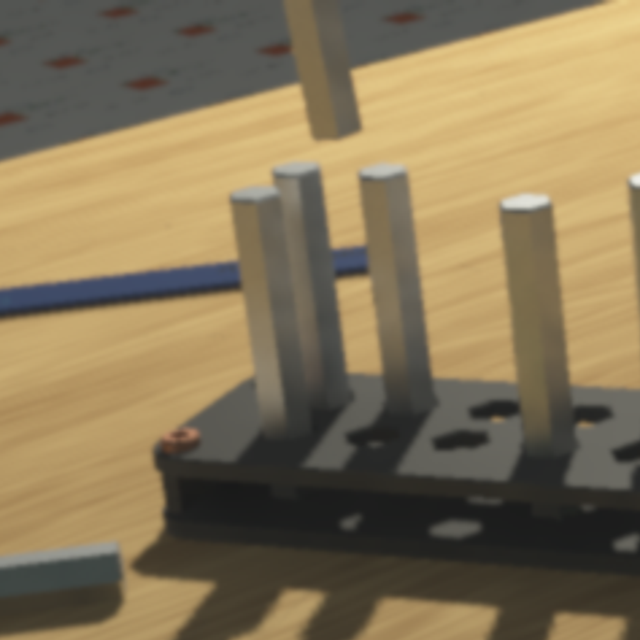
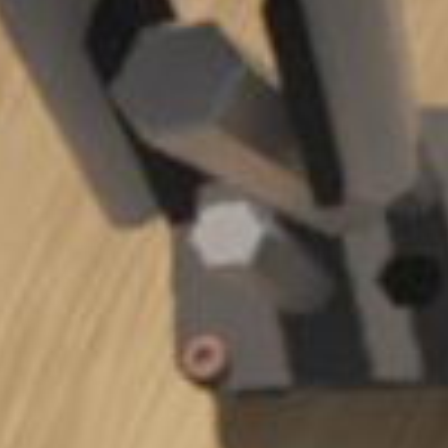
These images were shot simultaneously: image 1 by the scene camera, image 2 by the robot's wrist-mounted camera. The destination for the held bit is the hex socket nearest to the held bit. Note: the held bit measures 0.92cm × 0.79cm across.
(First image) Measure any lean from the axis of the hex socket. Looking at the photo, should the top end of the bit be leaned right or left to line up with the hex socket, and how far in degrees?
Right, 4°
